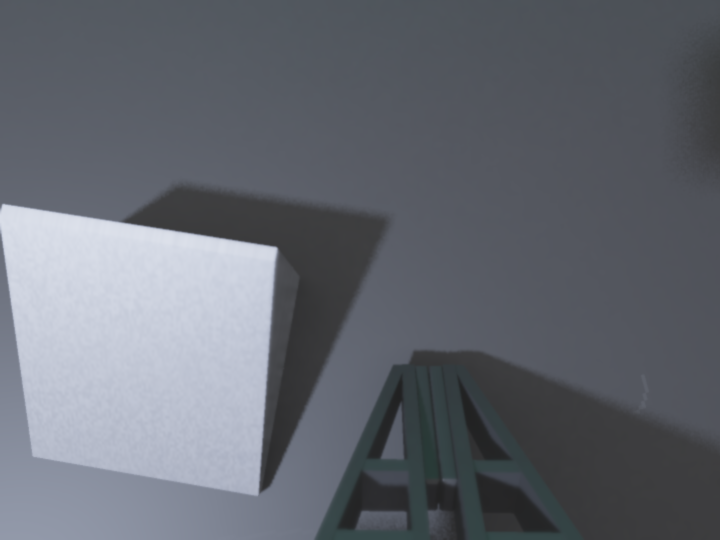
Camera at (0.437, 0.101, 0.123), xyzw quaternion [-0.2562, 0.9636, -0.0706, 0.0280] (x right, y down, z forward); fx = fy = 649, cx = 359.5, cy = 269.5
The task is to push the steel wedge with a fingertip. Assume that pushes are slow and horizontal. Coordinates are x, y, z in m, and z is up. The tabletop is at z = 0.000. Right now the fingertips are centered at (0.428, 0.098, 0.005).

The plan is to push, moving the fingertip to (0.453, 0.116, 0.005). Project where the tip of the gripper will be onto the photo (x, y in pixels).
(249, 399)

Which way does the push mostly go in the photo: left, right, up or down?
left

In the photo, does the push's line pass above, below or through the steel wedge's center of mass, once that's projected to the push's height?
Below it

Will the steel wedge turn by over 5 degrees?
Yes.

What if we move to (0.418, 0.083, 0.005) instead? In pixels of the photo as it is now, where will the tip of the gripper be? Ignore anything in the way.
(510, 335)

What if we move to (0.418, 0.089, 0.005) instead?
(495, 362)

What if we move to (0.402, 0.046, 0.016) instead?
(717, 185)
